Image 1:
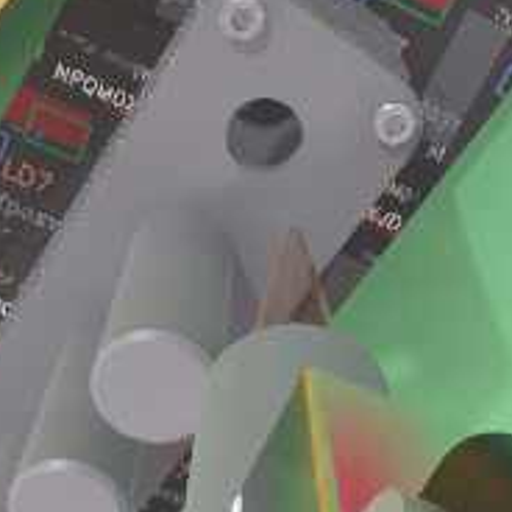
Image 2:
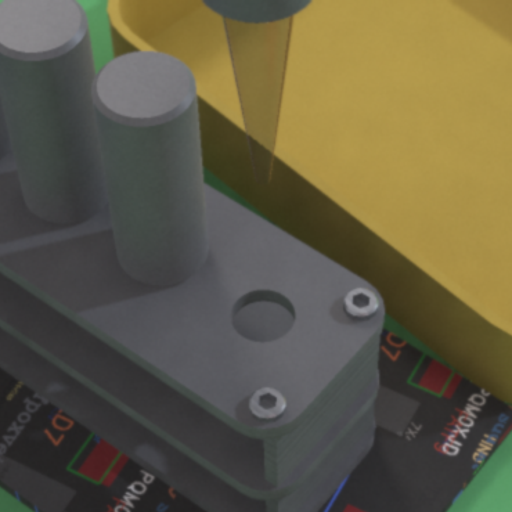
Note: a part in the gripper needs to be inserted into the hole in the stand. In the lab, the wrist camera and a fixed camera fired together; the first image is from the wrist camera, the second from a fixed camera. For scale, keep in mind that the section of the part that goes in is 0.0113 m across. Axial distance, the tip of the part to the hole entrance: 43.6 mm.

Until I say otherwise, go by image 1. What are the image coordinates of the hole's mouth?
[264, 136]
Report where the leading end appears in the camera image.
[294, 235]
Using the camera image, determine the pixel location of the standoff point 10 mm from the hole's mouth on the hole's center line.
[262, 157]
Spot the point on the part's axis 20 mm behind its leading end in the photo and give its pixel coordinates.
[294, 306]
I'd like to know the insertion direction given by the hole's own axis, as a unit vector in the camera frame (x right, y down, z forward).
[0.05, -0.53, 0.85]
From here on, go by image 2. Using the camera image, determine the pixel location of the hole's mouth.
[263, 315]
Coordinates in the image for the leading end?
[263, 179]
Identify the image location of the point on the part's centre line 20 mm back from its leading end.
[260, 90]
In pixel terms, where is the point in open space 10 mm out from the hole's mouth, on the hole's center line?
[261, 283]
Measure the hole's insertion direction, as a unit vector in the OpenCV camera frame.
[-0.03, 0.58, 0.82]
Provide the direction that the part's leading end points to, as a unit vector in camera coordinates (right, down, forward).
[-0.03, 0.58, 0.82]
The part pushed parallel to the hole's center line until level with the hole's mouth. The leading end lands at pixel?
[267, 336]
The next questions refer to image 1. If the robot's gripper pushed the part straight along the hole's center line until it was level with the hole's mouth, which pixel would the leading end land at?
[293, 129]
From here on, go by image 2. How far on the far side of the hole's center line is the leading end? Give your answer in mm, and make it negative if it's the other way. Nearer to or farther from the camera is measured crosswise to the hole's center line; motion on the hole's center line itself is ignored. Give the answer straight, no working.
-4.7
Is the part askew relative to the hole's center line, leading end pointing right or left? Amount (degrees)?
0 degrees
